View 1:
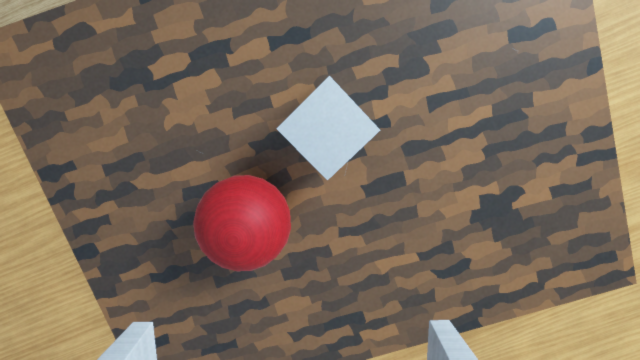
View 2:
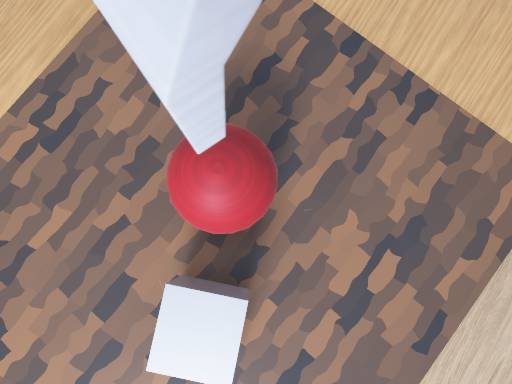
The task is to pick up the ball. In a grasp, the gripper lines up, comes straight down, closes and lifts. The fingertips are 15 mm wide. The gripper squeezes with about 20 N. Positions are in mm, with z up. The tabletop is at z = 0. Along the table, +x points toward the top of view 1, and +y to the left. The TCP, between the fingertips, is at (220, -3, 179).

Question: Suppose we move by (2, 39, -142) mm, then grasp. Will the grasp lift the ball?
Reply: Yes.

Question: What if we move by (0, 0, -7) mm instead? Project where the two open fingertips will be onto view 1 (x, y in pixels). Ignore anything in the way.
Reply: (164, 330) and (421, 329)

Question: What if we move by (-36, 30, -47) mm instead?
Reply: (137, 350) and (319, 348)

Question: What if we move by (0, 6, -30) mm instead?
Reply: (174, 292) and (388, 291)

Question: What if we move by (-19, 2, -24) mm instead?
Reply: (183, 349) and (400, 348)

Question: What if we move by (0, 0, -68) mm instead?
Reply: (217, 249) and (385, 248)
